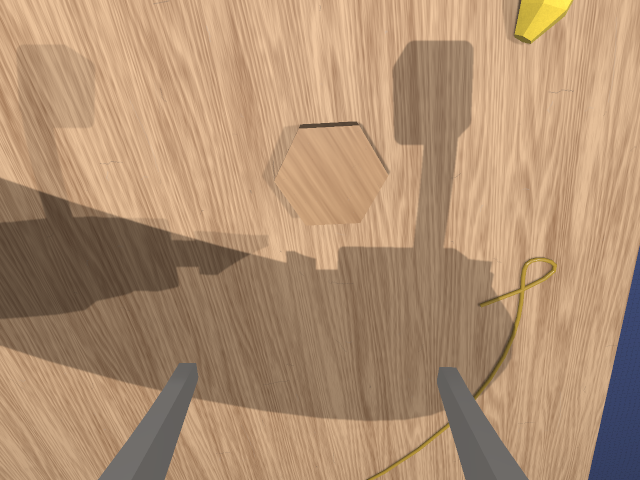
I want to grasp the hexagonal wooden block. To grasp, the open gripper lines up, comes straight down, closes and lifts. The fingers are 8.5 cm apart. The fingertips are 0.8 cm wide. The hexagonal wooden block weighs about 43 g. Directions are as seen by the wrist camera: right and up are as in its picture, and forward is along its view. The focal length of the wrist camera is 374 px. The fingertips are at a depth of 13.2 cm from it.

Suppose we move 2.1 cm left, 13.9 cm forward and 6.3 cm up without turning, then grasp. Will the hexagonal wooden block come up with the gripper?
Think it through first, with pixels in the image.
Open fingertips: (231, 216) and (349, 218)
Their height above the table: 0.4 cm
Way in: a finger hits the hexagonal wooden block at (351, 222).
Answer: No

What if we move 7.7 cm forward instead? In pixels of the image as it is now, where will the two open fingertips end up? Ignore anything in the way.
(242, 322) and (394, 324)

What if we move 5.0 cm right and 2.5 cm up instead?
(339, 297) and (580, 301)

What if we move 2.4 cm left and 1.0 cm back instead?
(114, 380) and (374, 384)
